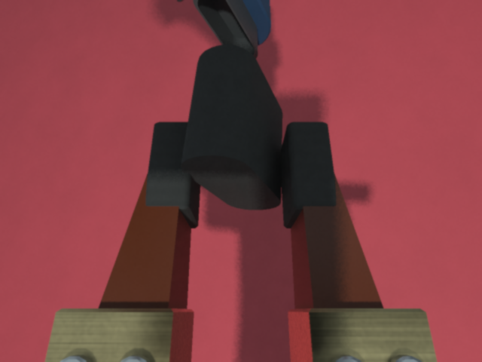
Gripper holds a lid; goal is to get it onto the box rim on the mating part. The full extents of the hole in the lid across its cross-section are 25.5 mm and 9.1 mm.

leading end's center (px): [244, 92]
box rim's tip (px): [228, 30]
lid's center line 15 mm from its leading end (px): [239, 148]
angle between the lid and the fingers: 4 deg
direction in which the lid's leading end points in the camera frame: [0.07, -0.92, 0.39]
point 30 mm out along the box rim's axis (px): [226, 137]
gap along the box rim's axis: 15 mm
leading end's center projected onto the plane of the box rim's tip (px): [243, 44]
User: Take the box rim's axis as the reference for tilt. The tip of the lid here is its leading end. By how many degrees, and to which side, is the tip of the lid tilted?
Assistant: 4° to the right
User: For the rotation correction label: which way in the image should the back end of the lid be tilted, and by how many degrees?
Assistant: Right, 4°
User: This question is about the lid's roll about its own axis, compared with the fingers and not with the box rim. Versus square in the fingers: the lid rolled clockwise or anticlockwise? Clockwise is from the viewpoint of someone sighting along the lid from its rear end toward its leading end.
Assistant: anticlockwise
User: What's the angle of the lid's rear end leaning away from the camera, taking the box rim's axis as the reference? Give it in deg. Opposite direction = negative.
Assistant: 1
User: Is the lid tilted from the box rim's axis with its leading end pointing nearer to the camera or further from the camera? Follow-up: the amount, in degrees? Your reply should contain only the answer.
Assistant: 1 deg nearer
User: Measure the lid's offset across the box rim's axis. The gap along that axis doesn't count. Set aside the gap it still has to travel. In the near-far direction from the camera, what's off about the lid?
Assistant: It's too far from the camera.
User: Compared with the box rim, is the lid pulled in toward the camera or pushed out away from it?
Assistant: Pushed out
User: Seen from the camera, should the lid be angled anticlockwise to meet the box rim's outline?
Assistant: Yes
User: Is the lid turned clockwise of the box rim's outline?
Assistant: Yes.
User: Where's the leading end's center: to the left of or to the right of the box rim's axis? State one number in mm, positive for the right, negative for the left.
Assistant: 4
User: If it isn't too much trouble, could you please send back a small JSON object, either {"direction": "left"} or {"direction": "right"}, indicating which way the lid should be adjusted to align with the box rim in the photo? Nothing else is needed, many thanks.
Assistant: {"direction": "left"}
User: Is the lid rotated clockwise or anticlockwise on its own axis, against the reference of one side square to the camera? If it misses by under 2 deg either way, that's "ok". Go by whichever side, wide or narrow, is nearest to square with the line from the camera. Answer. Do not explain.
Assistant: anticlockwise
